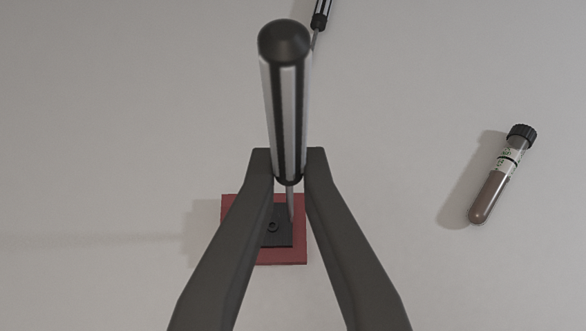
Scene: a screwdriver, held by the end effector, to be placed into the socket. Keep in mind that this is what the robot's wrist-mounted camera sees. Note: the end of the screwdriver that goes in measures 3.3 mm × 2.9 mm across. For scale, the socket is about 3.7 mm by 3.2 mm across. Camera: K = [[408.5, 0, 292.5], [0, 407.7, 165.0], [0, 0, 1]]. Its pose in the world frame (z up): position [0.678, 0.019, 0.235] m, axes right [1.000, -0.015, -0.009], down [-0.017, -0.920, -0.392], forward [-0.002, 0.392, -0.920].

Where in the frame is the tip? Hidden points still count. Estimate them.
(290, 220)
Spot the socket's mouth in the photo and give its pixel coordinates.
(272, 225)
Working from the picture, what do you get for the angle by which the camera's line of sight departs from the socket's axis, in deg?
15°
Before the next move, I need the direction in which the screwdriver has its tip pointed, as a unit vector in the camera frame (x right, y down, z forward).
[0.00, 0.39, 0.92]
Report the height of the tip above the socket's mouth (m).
0.0075 m
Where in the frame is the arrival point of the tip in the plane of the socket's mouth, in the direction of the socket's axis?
(290, 223)
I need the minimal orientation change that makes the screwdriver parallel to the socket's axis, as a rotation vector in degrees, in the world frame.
[0, 0, 0]
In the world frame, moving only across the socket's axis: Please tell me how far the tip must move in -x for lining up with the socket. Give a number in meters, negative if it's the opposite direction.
+0.0099
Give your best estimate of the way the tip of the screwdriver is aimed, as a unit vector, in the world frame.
[0.00, 0.00, -1.00]
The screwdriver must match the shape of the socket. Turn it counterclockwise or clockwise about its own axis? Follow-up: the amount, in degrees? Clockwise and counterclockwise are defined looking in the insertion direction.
Unclear from this view: somewhere between 29° clockwise and 11° counterclockwise. A closer look or another angle would help.
